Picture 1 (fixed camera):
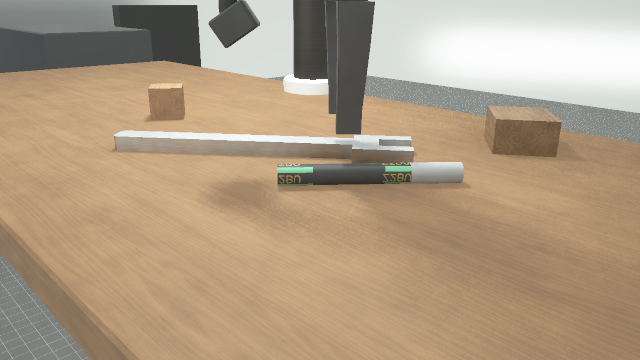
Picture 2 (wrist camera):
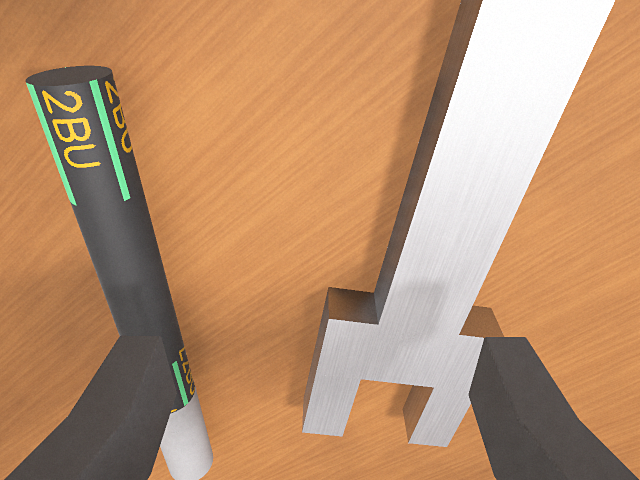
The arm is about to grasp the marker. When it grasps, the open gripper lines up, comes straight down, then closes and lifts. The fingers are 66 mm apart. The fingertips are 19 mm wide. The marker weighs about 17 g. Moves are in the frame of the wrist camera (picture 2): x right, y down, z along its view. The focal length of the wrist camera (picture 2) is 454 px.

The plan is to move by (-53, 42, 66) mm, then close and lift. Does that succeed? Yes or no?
Yes

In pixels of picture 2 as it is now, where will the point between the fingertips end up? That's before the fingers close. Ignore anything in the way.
(174, 432)

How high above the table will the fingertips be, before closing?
6 mm

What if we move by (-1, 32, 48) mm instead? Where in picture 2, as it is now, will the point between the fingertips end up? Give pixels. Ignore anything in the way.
(318, 427)

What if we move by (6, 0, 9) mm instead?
(349, 356)
